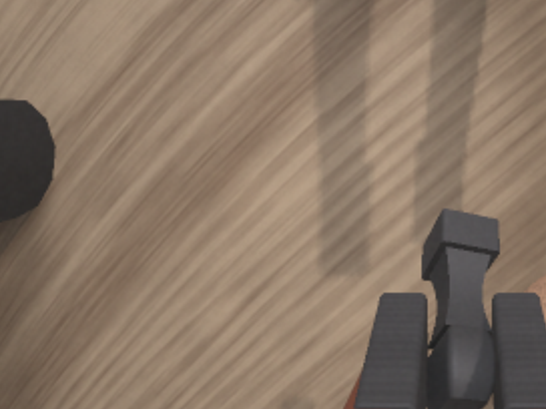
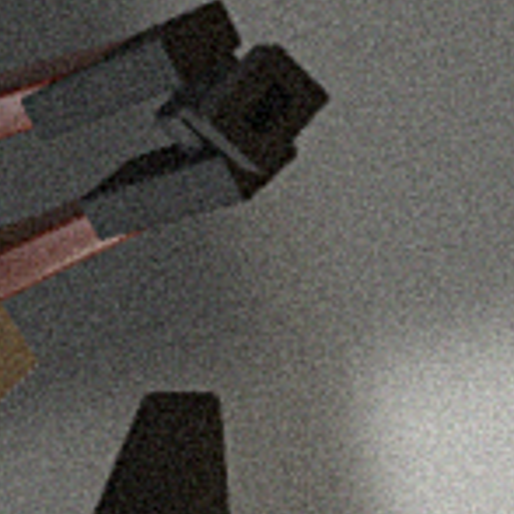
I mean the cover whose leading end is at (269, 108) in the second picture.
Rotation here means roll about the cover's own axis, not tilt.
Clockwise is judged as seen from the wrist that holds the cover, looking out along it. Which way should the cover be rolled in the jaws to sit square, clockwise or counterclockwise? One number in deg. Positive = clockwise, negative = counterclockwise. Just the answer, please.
-19
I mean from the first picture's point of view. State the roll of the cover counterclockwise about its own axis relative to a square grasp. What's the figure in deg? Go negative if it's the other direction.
-19
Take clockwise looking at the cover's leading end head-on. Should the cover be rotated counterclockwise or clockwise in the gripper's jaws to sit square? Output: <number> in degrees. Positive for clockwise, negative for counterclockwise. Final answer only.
19
